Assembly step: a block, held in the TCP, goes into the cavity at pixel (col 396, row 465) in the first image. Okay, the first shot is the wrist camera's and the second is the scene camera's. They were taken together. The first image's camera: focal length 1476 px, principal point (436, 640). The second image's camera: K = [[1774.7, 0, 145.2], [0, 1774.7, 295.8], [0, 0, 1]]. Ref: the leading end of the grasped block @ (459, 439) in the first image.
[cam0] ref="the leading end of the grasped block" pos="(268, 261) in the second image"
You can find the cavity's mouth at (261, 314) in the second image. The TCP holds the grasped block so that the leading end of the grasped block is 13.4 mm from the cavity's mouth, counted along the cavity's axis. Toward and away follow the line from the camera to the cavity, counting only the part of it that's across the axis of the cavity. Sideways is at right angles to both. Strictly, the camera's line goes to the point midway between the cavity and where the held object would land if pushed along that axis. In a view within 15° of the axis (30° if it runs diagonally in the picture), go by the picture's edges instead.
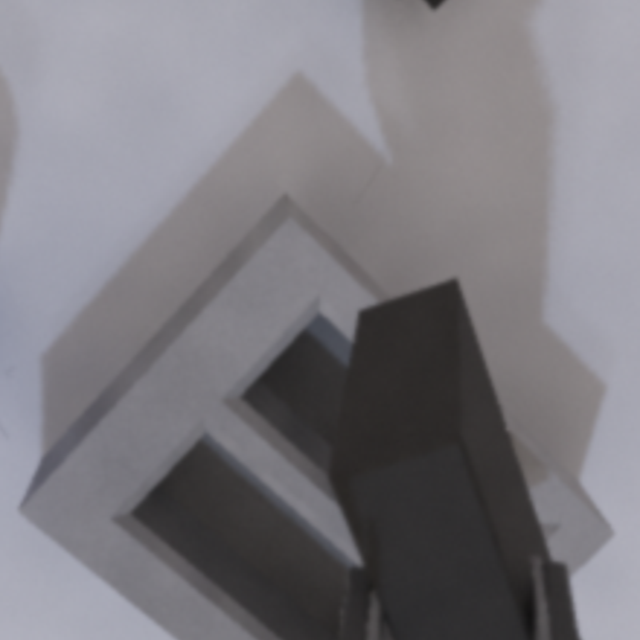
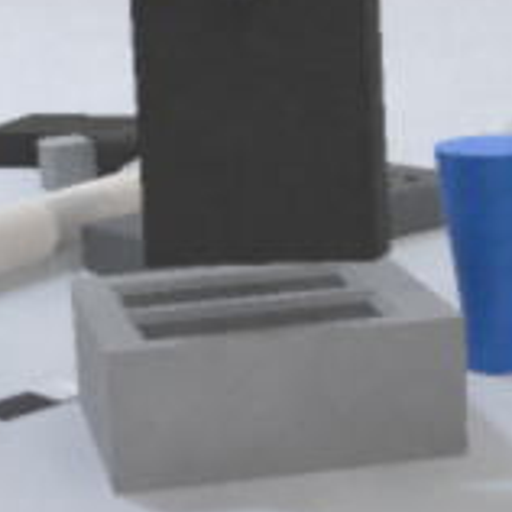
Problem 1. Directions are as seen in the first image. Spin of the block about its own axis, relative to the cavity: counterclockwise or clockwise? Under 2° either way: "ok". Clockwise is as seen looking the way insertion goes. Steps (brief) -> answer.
Across its leading end, its midline runs from (416, 453) to (502, 426)
Matched to the cavity, that would run from (427, 469) to (492, 409)
So it's rolled about 26° clockwise
So: Clockwise

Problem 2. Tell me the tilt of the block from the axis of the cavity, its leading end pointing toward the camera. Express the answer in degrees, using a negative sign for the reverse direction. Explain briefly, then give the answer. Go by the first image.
Leading end at (459, 439)
50 mm back along its center line: (463, 594)
If it were straight, that would be at (517, 558)
The difference has a component of 14.6 px away from the camera
At about 8.09 px/mm, that's 14.6 / 8.09 = 1.8 mm
Its tail end leans asin(1.8 / 50) = 2° that way, so its leading end points toward the camera
So: 2

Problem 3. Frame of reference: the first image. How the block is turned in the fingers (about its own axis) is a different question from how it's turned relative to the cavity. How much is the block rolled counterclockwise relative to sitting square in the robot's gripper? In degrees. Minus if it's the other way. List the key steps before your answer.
Across its leading end, its midline runs from (416, 453) to (502, 426)
Square in the fingers, that would run from (414, 440) to (505, 439)
So it's rolled about 18° counterclockwise
So: 18

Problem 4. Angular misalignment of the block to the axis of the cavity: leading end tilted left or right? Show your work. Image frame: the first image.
Leading end at (459, 439)
50 mm back along its center line: (463, 594)
If it were straight, that would be at (517, 558)
The difference has a component of 63.4 px left
At about 8.77 px/mm, that's 63.4 / 8.77 = 7.2 mm
Its tail end leans asin(7.2 / 50) = 8° that way, so its leading end points right
So: Right

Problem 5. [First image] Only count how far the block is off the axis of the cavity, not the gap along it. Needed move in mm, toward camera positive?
-4.1 mm

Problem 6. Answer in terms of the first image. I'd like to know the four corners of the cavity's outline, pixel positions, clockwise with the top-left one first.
(320, 313), (544, 527), (465, 603), (239, 400)

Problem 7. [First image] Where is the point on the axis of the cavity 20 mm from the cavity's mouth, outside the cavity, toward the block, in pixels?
(409, 505)

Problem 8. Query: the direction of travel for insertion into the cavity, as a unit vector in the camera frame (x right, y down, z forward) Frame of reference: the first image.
[-0.12, -0.39, 0.91]

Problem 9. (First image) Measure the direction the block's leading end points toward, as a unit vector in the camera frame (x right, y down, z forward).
[0.00, -0.47, 0.88]

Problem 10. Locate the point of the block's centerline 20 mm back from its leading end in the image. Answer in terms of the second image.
(262, 157)

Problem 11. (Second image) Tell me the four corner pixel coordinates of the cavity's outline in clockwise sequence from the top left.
(135, 315), (367, 292), (391, 313), (148, 338)

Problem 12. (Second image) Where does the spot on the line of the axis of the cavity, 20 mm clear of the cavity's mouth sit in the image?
(256, 216)

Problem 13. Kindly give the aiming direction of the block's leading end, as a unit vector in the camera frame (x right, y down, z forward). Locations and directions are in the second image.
[0.06, 0.99, 0.10]

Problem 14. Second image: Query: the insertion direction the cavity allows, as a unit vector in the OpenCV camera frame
[0.06, 0.97, 0.25]

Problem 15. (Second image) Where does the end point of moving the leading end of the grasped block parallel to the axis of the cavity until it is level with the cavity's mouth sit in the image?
(271, 328)

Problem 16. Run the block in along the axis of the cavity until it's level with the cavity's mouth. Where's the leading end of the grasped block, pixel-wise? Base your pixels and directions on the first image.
(448, 416)

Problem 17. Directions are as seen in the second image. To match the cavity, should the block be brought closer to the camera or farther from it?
Farther

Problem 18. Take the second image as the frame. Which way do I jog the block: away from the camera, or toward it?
away
